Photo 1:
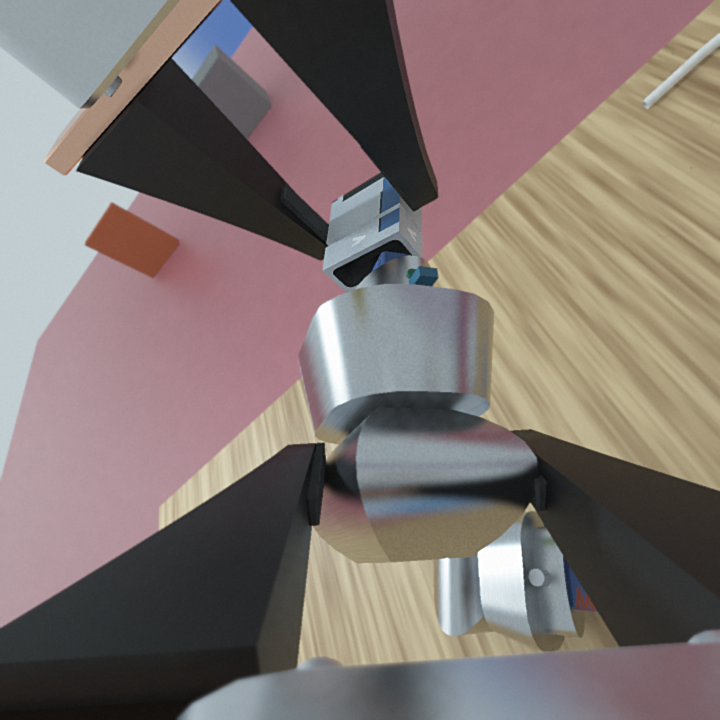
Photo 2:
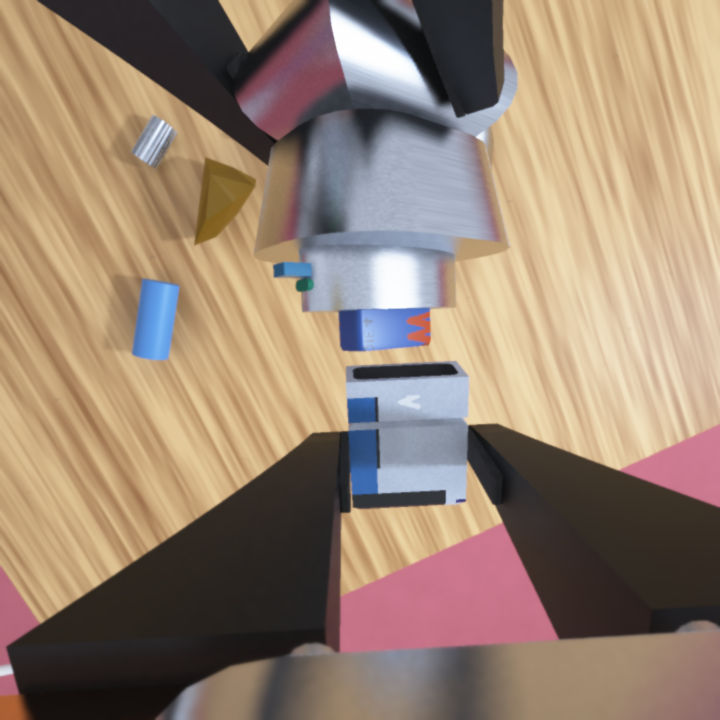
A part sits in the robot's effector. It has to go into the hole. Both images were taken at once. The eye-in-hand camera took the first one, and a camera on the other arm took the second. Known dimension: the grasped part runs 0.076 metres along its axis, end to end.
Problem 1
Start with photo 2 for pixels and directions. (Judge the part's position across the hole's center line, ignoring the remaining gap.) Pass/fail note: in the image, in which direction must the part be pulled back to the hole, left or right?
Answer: Right
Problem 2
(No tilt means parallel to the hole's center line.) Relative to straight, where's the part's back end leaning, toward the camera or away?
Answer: It's leaning away from the camera.
